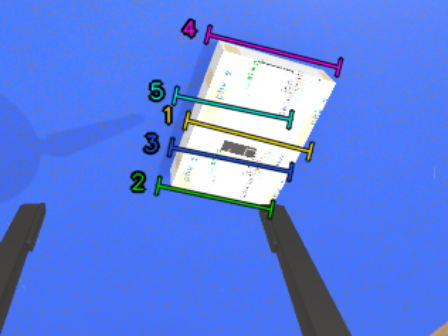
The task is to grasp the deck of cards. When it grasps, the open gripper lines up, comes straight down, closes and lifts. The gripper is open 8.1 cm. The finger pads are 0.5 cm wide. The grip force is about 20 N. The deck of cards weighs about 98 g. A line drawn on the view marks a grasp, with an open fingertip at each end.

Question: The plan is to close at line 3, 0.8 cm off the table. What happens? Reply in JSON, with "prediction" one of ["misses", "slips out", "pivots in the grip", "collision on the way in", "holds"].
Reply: {"prediction": "holds"}
